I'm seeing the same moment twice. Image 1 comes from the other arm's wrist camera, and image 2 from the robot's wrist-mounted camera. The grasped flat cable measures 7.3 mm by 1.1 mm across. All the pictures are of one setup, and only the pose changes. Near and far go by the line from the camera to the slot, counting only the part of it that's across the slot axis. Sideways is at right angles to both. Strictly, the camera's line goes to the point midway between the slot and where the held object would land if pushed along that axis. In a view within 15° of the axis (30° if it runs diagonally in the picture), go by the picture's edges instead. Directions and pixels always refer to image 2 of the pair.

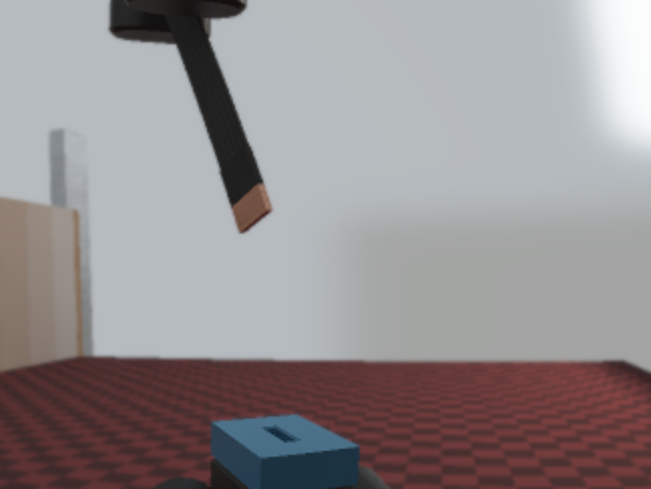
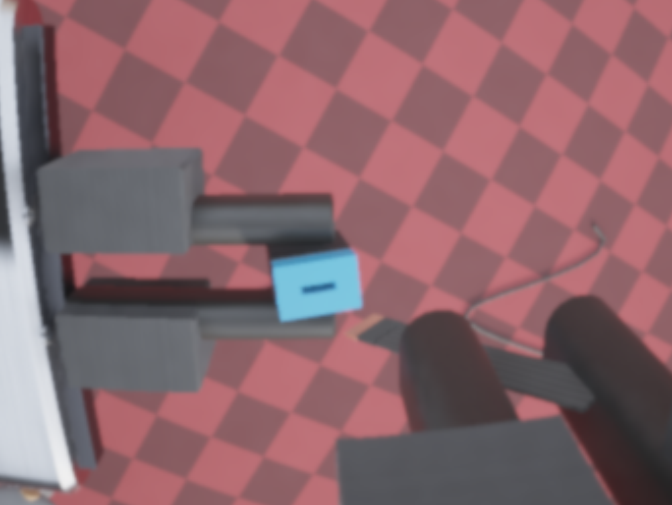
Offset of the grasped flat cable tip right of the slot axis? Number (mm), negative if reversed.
4.4
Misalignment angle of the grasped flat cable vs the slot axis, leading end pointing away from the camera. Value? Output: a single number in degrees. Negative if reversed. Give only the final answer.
2
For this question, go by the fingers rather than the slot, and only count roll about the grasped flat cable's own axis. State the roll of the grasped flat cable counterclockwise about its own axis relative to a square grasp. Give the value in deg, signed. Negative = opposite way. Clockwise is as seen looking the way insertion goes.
22
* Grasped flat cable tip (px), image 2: (360, 325)
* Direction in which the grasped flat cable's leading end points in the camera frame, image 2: [-0.49, 0.06, 0.87]
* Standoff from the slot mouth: 28.7 mm

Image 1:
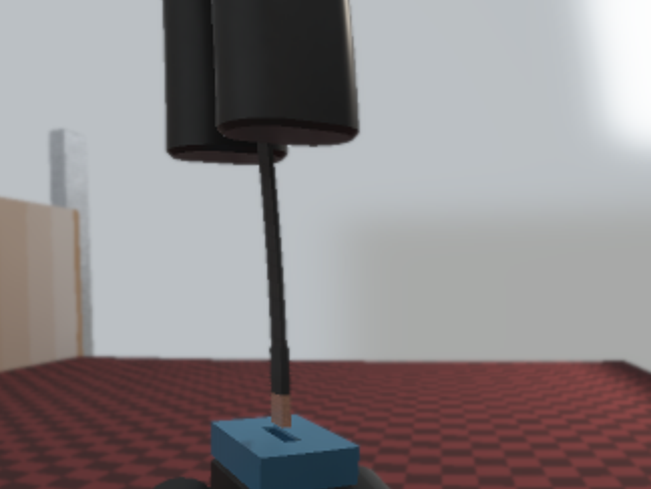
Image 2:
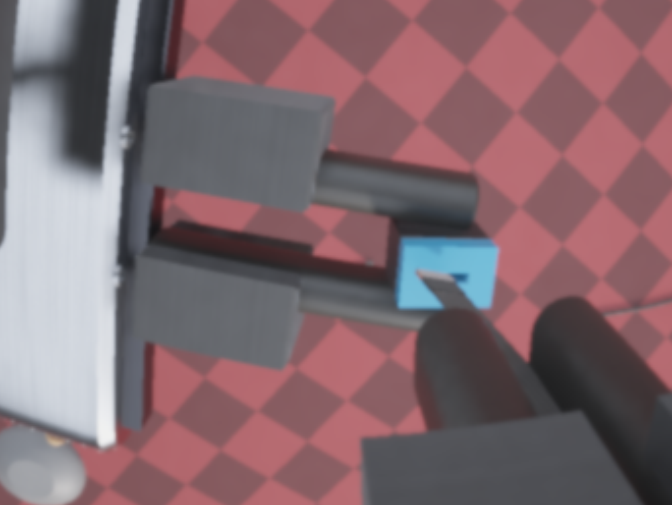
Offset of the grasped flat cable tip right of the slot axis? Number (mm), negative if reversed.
-2.6
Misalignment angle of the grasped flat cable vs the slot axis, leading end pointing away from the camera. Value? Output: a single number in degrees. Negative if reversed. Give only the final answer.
-5
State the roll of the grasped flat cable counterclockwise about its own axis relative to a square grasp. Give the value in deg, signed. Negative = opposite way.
-17
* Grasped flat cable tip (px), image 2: (431, 273)
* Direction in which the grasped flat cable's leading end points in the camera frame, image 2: [-0.18, -0.20, 0.96]
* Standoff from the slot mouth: 2.4 mm

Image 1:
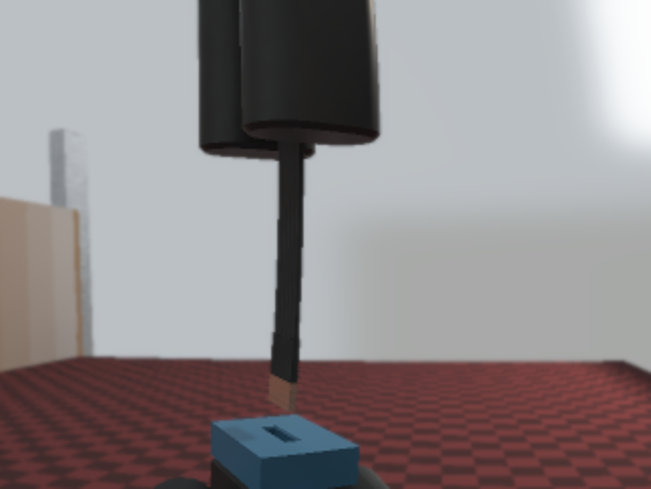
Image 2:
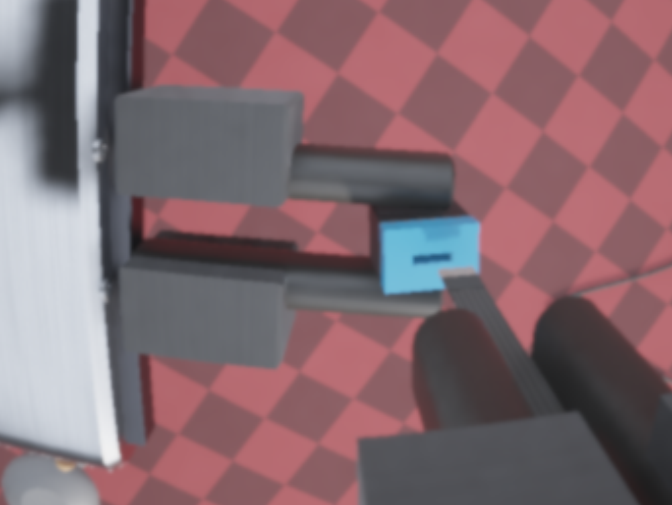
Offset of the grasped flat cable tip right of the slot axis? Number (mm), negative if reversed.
4.3
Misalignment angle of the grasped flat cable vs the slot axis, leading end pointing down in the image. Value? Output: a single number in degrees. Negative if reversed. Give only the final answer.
-3
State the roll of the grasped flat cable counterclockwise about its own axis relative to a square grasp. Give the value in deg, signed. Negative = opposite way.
0
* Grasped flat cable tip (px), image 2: (455, 270)
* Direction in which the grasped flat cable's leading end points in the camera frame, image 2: [-0.05, -0.22, 0.98]
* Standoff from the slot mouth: 2.9 mm

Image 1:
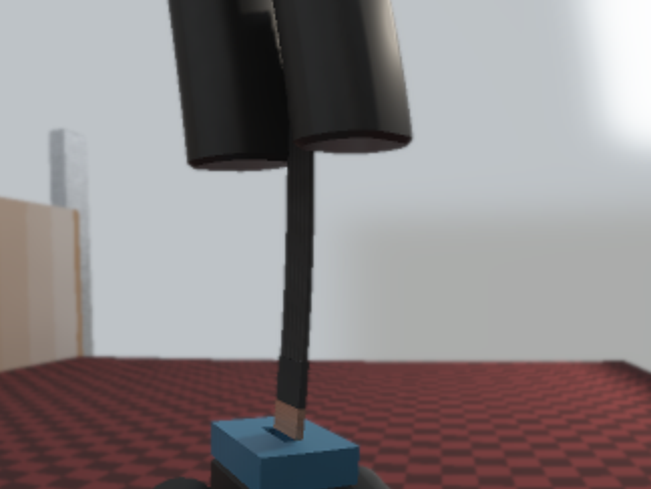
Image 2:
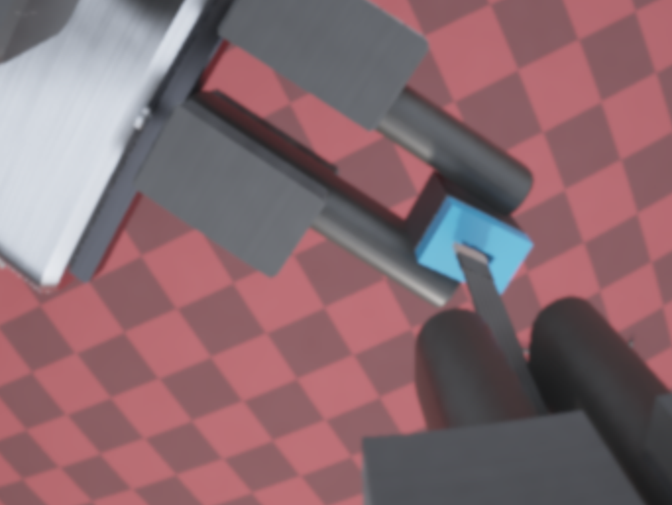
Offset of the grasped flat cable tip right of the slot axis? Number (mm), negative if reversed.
-1.3
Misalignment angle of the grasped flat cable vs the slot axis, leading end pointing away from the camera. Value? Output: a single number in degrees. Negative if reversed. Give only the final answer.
-2
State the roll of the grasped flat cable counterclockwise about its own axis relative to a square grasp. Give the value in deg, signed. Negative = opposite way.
-29
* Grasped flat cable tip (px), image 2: (468, 250)
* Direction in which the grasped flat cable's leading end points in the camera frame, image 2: [0.00, -0.33, 0.94]
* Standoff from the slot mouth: 0.5 mm

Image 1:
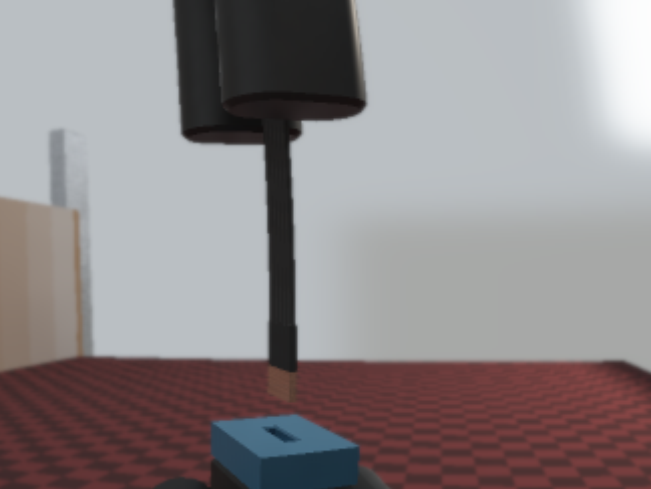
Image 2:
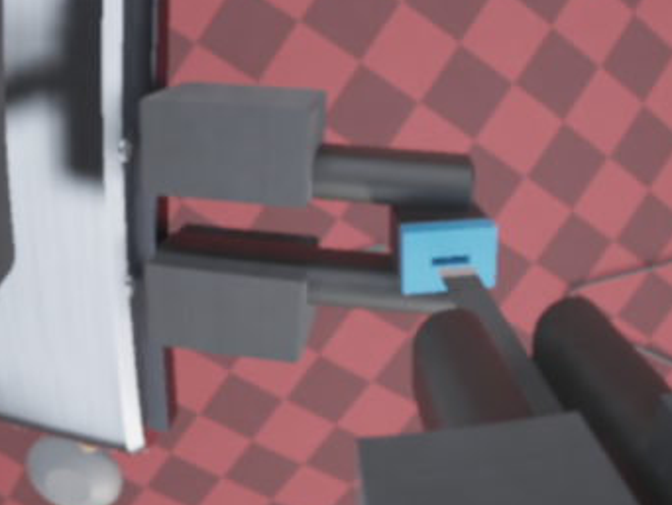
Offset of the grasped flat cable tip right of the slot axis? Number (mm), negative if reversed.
0.0
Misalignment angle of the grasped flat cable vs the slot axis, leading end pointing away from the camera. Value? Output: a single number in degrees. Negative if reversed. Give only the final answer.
0
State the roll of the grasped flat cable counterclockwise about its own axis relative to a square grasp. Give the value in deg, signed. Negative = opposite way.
0
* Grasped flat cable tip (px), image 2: (455, 270)
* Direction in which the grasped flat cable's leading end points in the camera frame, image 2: [-0.05, -0.22, 0.98]
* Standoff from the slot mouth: 5.0 mm

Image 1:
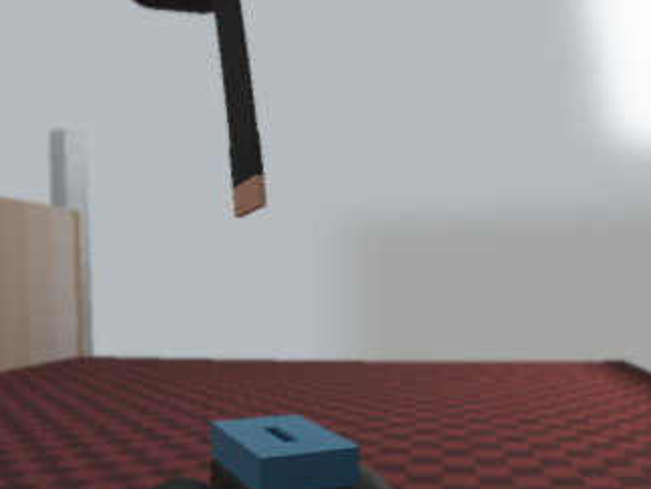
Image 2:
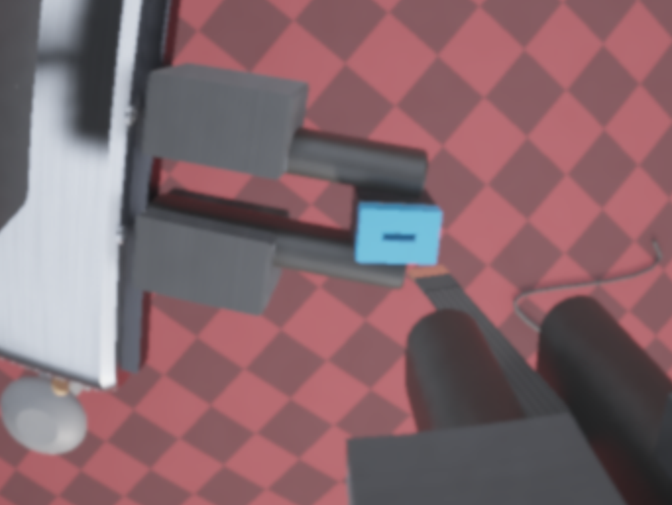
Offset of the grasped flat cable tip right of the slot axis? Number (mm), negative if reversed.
2.4
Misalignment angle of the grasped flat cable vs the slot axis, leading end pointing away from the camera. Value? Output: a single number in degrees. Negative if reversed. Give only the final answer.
-4
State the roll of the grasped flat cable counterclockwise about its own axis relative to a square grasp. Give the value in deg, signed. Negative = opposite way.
0
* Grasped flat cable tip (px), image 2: (425, 269)
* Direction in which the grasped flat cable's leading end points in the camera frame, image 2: [-0.19, -0.23, 0.96]
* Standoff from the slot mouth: 29.8 mm
